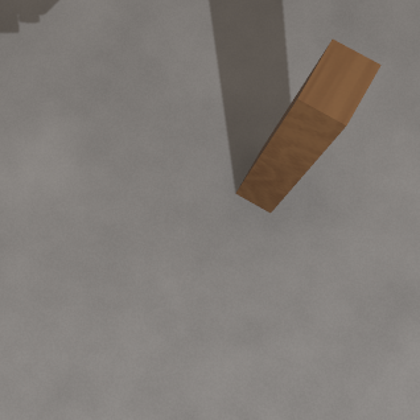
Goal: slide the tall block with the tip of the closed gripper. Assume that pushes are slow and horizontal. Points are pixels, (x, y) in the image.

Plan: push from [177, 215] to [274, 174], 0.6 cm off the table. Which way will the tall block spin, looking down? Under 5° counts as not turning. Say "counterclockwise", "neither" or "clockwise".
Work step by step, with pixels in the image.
In the image, it goes mostly right.
The center of mass is at [296, 139]. Projected to the push's height, it's at [269, 176].
The push's line passes through the center of mass.
Pushing right, through the center of mass, slides it with almost no turn.
Answer: neither
